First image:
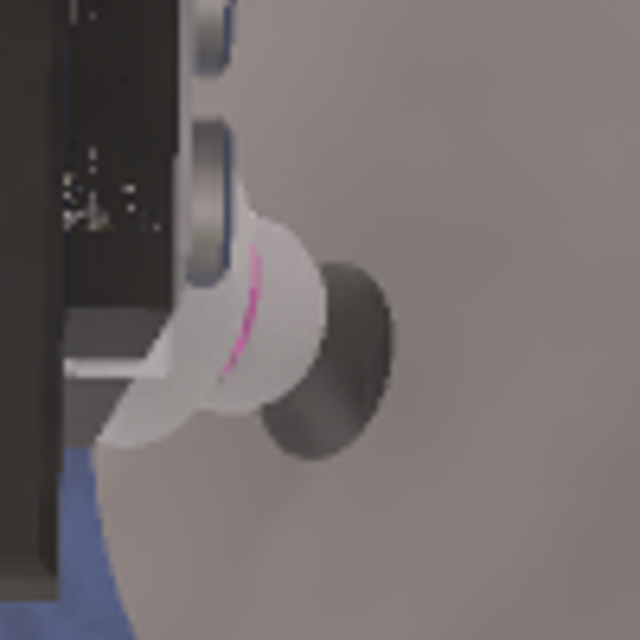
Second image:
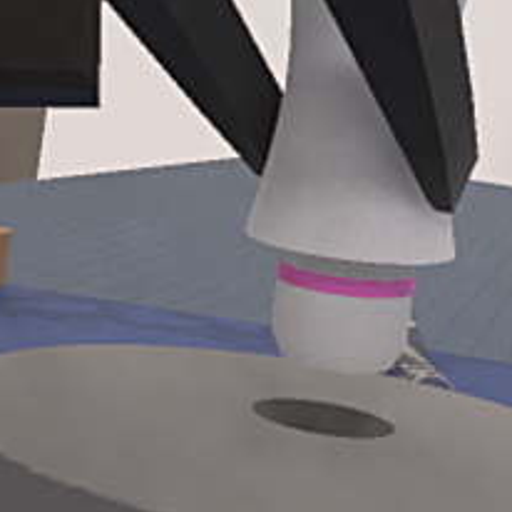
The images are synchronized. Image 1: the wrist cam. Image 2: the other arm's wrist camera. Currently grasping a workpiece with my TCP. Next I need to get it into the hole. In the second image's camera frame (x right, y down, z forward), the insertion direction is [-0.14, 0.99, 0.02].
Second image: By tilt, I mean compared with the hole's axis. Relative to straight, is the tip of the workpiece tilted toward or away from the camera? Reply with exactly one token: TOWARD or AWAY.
AWAY
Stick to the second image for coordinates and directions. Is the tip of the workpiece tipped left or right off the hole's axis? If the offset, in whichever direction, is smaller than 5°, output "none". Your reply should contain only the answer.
none
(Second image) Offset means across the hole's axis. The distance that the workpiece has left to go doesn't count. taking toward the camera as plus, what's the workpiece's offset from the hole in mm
+2.8 mm
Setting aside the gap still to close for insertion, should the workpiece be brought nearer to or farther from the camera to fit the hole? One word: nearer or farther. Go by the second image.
farther
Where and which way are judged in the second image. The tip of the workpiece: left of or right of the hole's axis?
Right
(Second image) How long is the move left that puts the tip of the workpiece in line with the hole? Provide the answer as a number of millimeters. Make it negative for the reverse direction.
+0.7
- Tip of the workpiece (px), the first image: (268, 323)
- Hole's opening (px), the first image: (321, 361)
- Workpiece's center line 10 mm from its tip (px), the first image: (197, 304)
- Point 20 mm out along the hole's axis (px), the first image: (177, 328)
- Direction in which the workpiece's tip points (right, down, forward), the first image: [0.74, 0.09, 0.67]
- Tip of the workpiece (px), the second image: (336, 358)
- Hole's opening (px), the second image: (323, 417)
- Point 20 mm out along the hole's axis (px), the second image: (342, 285)
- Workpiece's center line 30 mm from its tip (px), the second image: (359, 157)
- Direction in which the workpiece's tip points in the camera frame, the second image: [-0.11, 0.99, 0.07]
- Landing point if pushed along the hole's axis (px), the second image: (326, 422)
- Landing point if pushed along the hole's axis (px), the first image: (335, 339)
